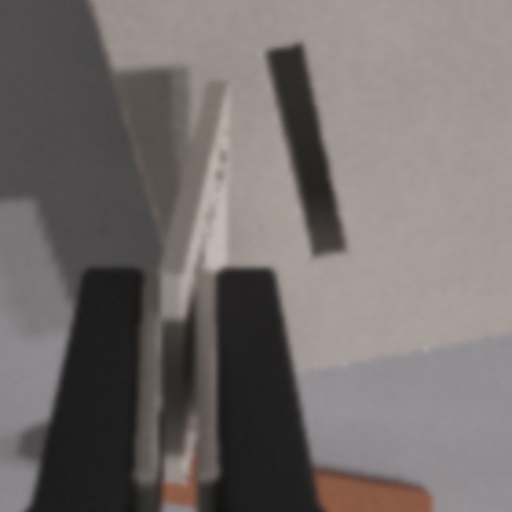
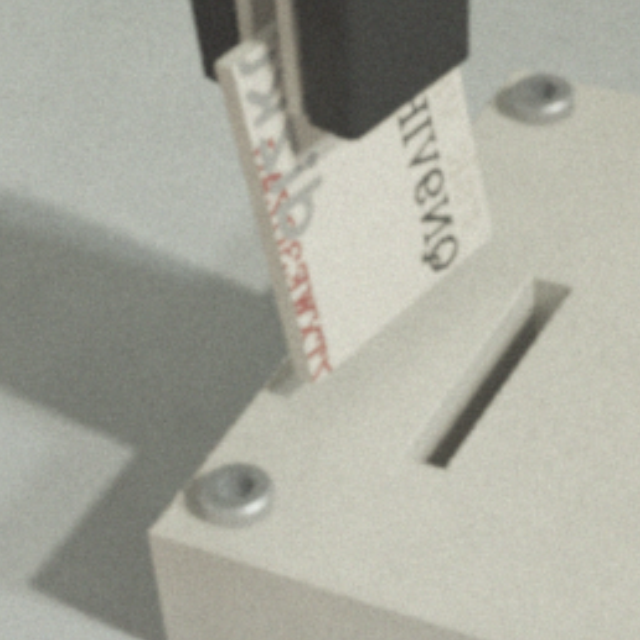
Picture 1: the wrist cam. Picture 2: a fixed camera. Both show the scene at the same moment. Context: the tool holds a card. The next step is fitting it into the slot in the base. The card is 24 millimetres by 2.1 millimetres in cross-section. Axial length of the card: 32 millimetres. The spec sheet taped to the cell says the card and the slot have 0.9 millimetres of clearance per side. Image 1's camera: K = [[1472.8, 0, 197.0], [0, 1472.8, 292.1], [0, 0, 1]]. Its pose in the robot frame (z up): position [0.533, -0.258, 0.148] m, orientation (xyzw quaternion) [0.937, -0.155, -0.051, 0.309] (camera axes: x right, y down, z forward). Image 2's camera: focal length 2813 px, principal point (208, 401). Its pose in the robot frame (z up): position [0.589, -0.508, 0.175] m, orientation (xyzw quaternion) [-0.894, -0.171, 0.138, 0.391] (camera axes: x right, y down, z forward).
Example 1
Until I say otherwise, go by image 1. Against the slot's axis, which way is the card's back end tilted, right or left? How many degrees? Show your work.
Leading end at (217, 181)
30 mm back along its center line: (175, 370)
If it were straight, that would be at (221, 366)
The difference has a component of 46.0 px left
At about 11.47 px/mm, that's 46.0 / 11.47 = 4.0 mm
Its back end leans asin(4.0 / 30) = 8° that way, so its leading end points right
=> left, 8°
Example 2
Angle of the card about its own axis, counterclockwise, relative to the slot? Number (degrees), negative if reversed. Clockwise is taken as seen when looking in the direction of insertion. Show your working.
Across its leading end, its midline runs from (207, 180) to (227, 182)
Matched to the slot, that would run from (207, 182) to (227, 180)
So it's rolled about 13° clockwise
=> -13
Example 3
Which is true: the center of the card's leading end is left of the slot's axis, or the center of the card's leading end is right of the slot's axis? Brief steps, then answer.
Leading end at (217, 181), slot at (306, 156)
Gap along the axis ≈ 3.1 mm
Pushed straight in, it lands at (217, 165)
Its miss has a component of 89.7 px left
Scale that way ≈ 9.56 px/mm
Offset = 89.7 / 9.56 = 9.4 mm
=> left
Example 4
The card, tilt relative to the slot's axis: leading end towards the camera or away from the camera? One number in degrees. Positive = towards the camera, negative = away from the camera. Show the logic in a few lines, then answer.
Leading end at (217, 181)
30 mm back along its center line: (175, 370)
If it were straight, that would be at (221, 366)
The difference has a component of 3.3 px away from the camera
At about 8.89 px/mm, that's 3.3 / 8.89 = 0.4 mm
Its back end leans asin(0.4 / 30) = 1° that way, so its leading end points towards the camera
=> 1
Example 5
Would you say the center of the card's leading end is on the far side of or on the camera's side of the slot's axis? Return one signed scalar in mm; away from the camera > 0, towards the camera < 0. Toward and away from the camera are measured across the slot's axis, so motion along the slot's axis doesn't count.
0.3
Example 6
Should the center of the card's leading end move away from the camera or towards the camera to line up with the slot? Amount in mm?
towards, 0.3 mm
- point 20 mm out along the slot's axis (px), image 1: (319, 268)
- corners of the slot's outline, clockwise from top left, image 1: (262, 52), (301, 43), (347, 251), (311, 258)
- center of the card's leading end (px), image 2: (396, 307)
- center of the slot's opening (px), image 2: (490, 368)
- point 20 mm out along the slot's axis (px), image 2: (478, 183)
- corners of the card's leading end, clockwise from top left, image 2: (297, 379), (474, 231), (492, 237), (315, 386)
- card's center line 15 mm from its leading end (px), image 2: (364, 165)
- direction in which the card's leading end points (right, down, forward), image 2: [0.22, 0.78, 0.59]
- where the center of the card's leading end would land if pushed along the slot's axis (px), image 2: (399, 334)
